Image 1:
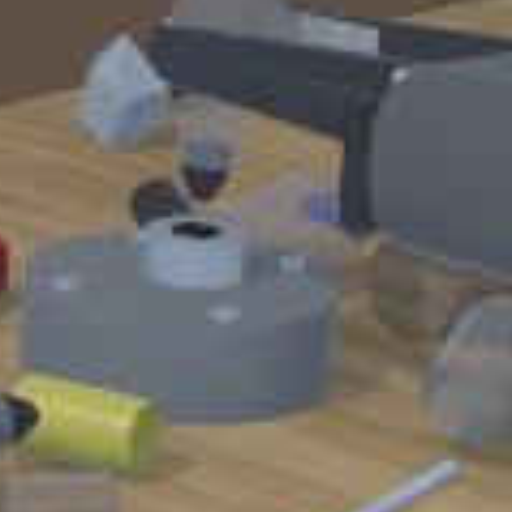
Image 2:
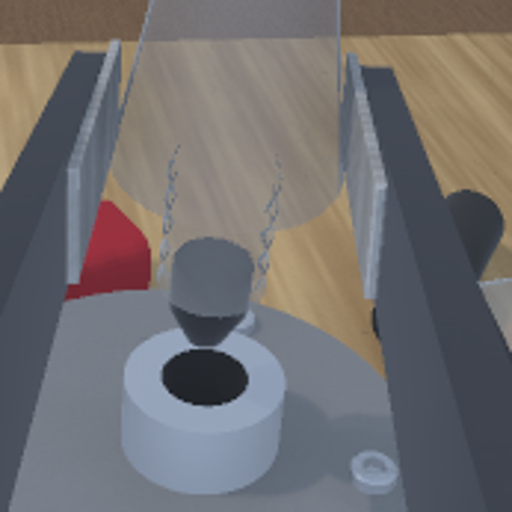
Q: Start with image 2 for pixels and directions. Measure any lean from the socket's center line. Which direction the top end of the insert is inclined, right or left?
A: It is inclined to the right.
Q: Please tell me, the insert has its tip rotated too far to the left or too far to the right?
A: Too far to the left.
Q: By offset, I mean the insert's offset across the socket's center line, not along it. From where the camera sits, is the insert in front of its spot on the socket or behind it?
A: in front
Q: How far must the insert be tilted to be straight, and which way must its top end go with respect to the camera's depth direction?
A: 4.9 degrees, top end away from the camera
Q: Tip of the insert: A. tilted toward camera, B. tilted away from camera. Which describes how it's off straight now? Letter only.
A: B
